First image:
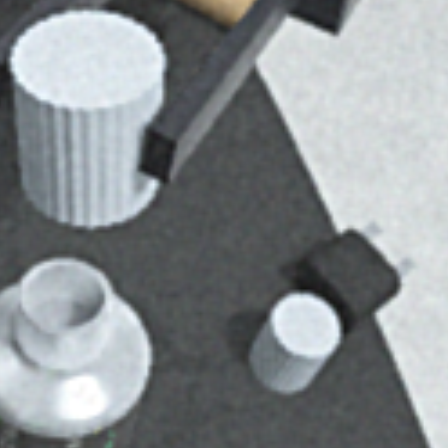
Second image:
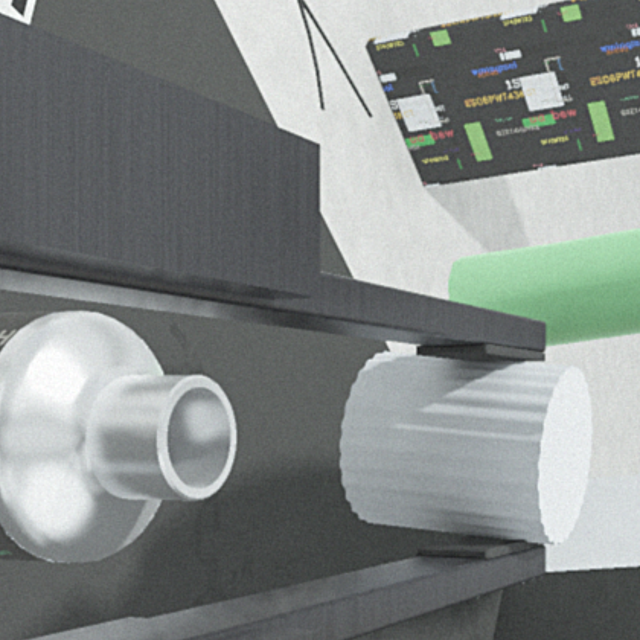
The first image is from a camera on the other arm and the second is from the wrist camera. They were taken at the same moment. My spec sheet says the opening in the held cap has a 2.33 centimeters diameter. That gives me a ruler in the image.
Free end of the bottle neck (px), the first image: (65, 295)
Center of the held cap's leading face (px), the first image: (89, 175)
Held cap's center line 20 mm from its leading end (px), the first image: (88, 104)
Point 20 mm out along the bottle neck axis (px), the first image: (71, 241)
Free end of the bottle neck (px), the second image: (200, 437)
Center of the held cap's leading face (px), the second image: (381, 437)
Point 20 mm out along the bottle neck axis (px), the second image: (300, 438)
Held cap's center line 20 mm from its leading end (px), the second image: (496, 448)
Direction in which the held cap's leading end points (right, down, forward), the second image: [-0.96, -0.09, 0.26]
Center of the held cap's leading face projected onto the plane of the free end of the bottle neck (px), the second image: (184, 435)
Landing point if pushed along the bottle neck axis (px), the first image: (76, 284)
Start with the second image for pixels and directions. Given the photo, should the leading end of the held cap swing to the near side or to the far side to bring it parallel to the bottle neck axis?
Far side
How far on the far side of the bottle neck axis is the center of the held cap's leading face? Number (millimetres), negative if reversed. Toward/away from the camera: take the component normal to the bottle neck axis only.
-4.3
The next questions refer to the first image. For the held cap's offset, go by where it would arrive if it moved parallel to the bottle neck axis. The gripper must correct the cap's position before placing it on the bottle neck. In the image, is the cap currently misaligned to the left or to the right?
To the right
